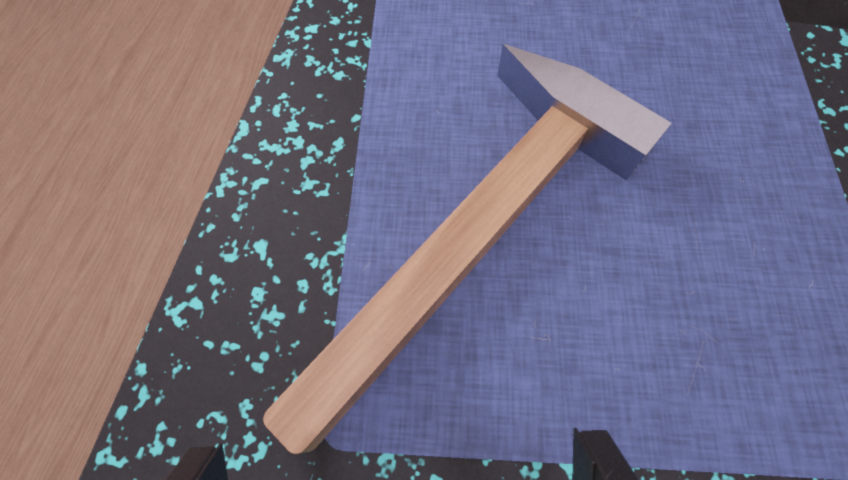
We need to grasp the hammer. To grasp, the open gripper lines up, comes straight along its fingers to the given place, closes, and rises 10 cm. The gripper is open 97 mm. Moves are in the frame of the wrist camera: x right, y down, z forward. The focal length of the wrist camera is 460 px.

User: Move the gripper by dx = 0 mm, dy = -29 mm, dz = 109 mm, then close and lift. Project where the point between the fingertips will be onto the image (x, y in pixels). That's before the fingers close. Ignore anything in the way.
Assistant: (410, 308)

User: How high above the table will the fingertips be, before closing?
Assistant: 33 mm

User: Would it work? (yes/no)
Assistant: no

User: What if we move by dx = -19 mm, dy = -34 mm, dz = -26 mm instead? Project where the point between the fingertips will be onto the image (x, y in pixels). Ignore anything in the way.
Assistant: (310, 376)

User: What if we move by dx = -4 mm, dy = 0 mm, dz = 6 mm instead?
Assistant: (386, 457)

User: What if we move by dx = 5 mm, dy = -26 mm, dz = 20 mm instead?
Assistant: (418, 357)

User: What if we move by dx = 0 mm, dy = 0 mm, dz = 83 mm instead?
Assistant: (409, 379)

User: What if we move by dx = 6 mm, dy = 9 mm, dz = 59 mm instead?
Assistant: (421, 419)

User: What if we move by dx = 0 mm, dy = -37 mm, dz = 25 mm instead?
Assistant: (403, 320)

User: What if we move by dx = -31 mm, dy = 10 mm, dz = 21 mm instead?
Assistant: (307, 466)
